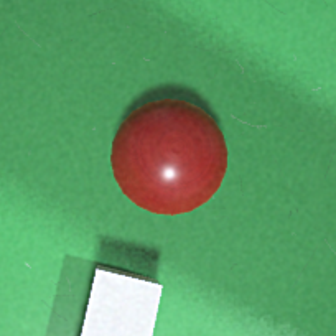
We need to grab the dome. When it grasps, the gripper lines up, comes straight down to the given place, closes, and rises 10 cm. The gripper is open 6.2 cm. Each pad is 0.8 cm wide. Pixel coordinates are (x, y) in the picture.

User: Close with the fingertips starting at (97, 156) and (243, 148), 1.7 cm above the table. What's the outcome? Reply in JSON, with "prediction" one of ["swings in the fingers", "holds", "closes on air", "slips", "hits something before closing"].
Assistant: {"prediction": "slips"}
